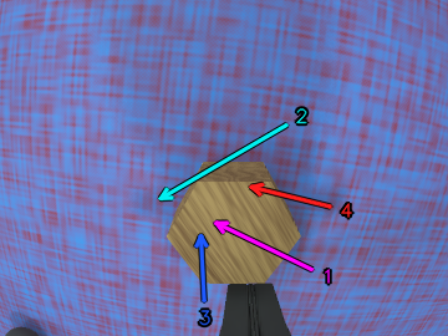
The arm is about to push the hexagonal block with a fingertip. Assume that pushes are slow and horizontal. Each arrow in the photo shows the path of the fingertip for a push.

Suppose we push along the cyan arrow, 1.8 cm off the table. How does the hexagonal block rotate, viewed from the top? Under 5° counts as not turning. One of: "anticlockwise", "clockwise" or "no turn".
anticlockwise
